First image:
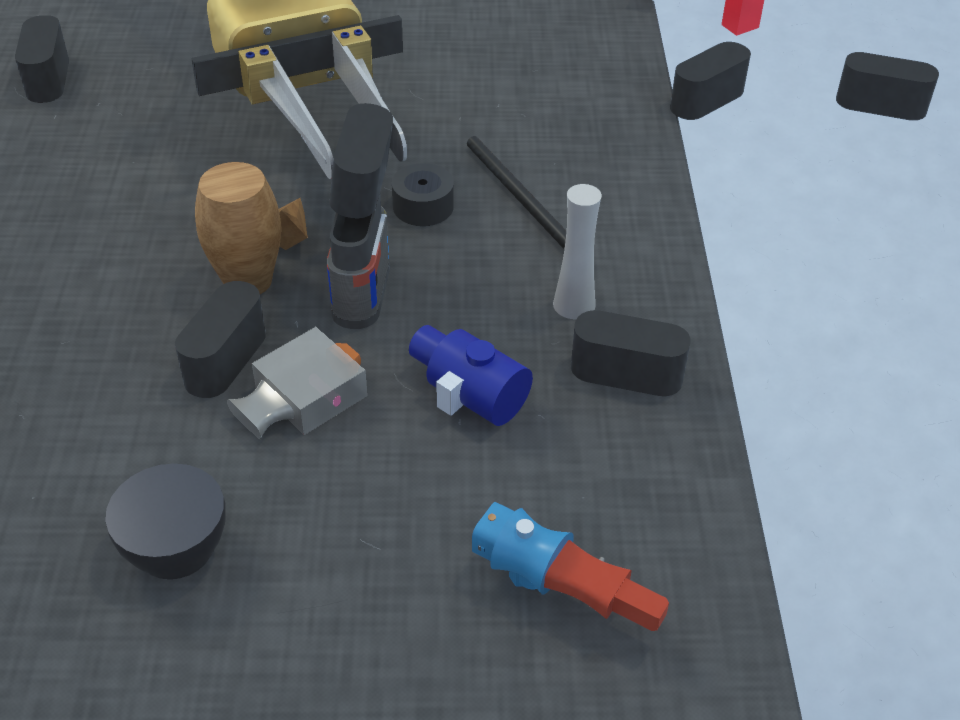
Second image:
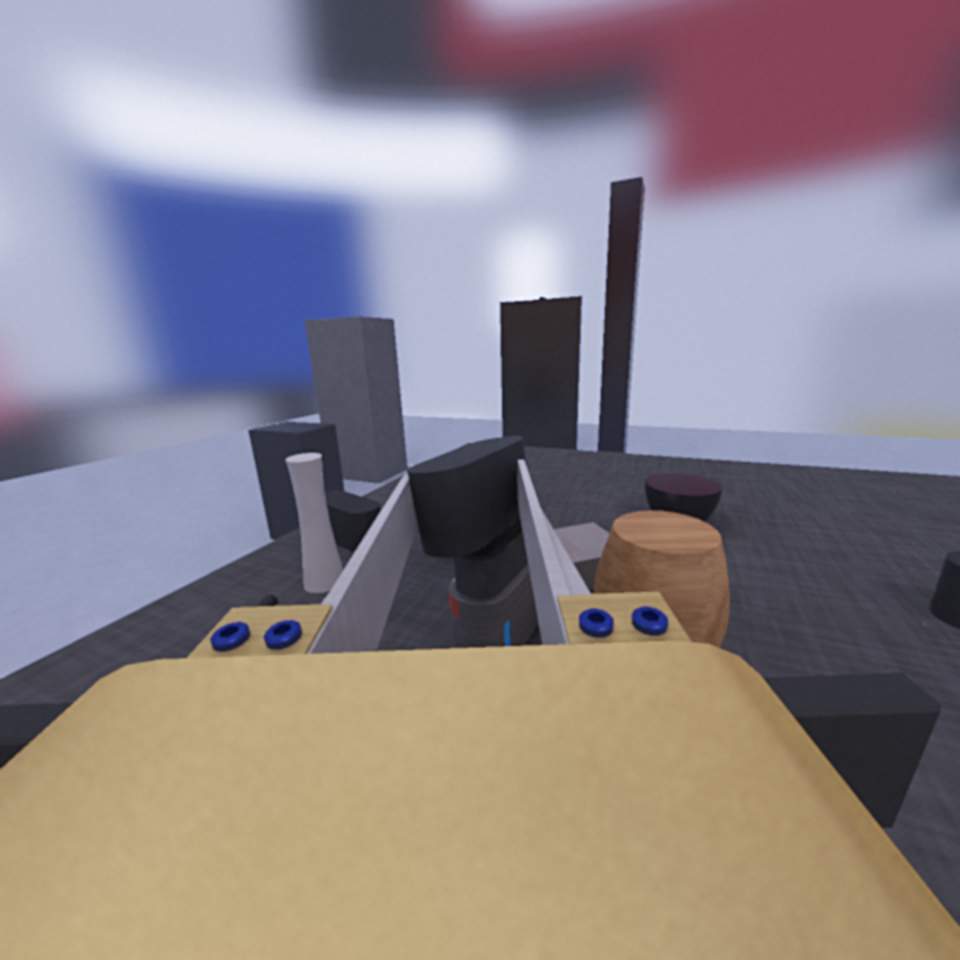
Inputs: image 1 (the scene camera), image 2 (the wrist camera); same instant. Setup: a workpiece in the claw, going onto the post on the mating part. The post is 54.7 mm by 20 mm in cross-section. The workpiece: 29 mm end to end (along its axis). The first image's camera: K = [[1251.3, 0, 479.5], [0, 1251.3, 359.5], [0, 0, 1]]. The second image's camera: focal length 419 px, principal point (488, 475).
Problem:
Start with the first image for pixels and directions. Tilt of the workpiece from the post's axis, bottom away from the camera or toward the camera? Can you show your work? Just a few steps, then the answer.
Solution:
If it were straight, the workpiece would be seen about 52° from end-on
It's seen about 51° from end-on
Its top leans 52 - 51 = 1° toward the camera, so its bottom points away from the camera
Final answer: Away

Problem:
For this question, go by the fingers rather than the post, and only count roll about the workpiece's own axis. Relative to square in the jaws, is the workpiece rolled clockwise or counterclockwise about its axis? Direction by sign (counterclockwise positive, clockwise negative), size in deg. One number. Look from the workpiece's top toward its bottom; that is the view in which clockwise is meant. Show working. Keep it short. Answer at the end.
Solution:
Across its bottom, its midline runs from (336, 177) to (381, 186)
Square in the fingers, that would run from (337, 185) to (380, 178)
So it's rolled about 31° clockwise
Final answer: -31

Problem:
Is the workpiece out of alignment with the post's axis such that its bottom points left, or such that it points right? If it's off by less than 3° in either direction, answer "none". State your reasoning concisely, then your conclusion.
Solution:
Bottom at (359, 182)
20 mm back along its center line: (362, 152)
If it were straight, that would be at (356, 151)
The difference has a component of 5.5 px right
At about 1.96 px/mm, that's 5.5 / 1.96 = 2.8 mm
Its top leans asin(2.8 / 20) = 8° that way, so its bottom points left
Final answer: Left

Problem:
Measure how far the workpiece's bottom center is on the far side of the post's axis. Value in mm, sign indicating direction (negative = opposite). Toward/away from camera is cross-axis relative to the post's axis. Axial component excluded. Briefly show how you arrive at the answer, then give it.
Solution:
The first image: bottom at (359, 182), post at (355, 212)
The second image: bottom at (482, 525), post at (500, 530)
Let g be the gap along the axis, d the offset away from the first image's camera, and s the offset to the right in the first image
s ≈ 3.1 mm
In the first image it looks 15.6 mm out along the axis: 0.78 g + 0.63 d = 15.6
In the second image it looks 2.1 mm out along the axis: 0.91 g - 0.41 d + 0.12 s = 2.1
Solving: g = 8.4 mm, d = 14.4 mm
Final answer: 14.4
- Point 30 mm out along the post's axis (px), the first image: (351, 166)
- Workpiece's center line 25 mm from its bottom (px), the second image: (472, 463)
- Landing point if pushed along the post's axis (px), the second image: (483, 544)
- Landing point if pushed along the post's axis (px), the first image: (359, 194)

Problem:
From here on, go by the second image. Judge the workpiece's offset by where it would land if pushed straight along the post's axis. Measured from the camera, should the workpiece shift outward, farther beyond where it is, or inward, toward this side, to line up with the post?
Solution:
Outward
